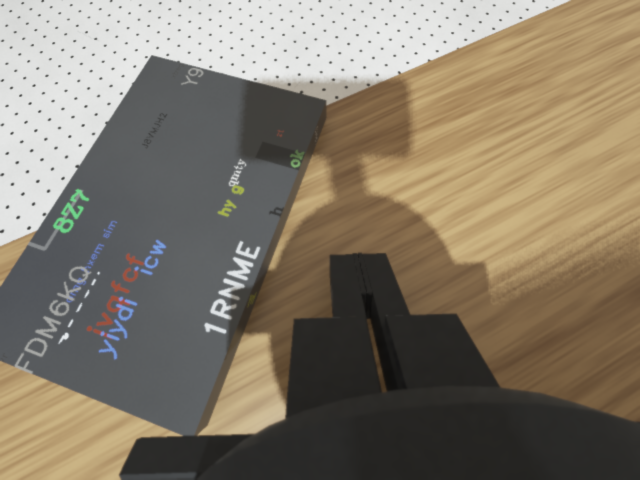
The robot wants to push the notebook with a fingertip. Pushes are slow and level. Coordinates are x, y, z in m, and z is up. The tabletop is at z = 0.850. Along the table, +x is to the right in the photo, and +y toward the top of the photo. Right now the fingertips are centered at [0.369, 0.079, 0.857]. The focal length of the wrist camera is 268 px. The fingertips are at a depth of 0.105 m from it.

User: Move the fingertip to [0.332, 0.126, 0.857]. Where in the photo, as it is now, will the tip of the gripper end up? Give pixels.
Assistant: [269, 160]

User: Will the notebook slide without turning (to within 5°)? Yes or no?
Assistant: No
